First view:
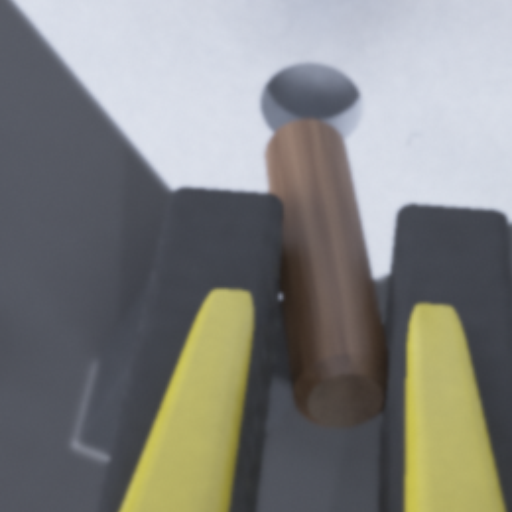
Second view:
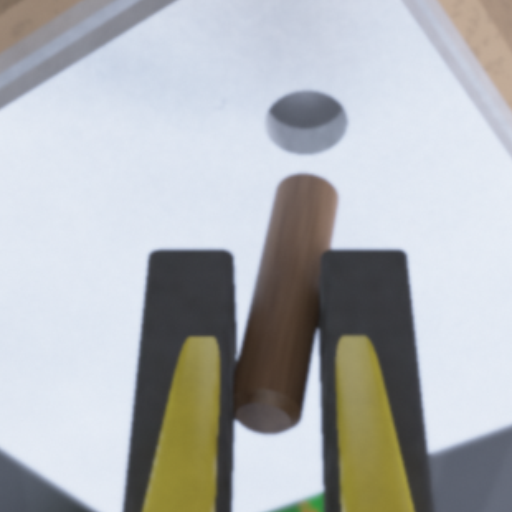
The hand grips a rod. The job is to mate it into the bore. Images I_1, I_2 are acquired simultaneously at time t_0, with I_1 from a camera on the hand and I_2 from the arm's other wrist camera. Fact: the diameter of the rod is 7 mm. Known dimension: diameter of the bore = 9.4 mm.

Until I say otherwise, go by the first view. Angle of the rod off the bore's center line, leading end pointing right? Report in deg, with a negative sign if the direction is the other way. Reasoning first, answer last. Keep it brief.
Leading end at [304, 147]
20 mm back along its center line: [330, 304]
If it were straight, that would be at [286, 308]
The difference has a component of 42.6 px right
At about 13.75 px/mm, that's 42.6 / 13.75 = 3.1 mm
Its back end leans asin(3.1 / 20) = 9° that way, so its leading end points left
Answer: -9
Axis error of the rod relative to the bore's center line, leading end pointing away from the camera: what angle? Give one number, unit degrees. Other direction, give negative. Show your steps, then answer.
If it were straight, the rod would be seen about 36° from end-on
It's seen about 35° from end-on
Its back end leans 36 - 35 = 1° toward the camera, so its leading end points away from the camera
Answer: 1
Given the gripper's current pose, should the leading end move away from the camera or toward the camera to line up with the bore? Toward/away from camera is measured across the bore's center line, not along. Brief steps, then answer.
The first view: leading end at [304, 147], bore at [311, 106]
The second view: leading end at [308, 190], bore at [306, 123]
Let g be the gap along the axis, d the offset away from the first view's camera, and s the offset to the right in the first view
s ≈ -0.2 mm
In the first view it looks 3.5 mm out along the axis: 0.56 g + 0.83 d = 3.5
In the second view it looks 7.1 mm out along the axis: 0.64 g - 0.77 d - 0.07 s = 7.1
Solving: g = 8.9 mm, d = -1.8 mm
Answer: away
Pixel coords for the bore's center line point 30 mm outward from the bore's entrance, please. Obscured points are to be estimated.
[286, 337]
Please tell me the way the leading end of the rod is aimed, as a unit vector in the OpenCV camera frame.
[-0.12, -0.62, 0.78]
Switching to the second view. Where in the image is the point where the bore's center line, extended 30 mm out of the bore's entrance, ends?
[311, 329]
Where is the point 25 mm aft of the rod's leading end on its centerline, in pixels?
[271, 376]
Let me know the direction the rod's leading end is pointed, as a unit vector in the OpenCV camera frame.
[0.16, -0.77, 0.62]
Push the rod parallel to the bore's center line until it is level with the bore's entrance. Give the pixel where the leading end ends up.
[306, 136]
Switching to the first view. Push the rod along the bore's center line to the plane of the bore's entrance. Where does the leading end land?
[311, 89]
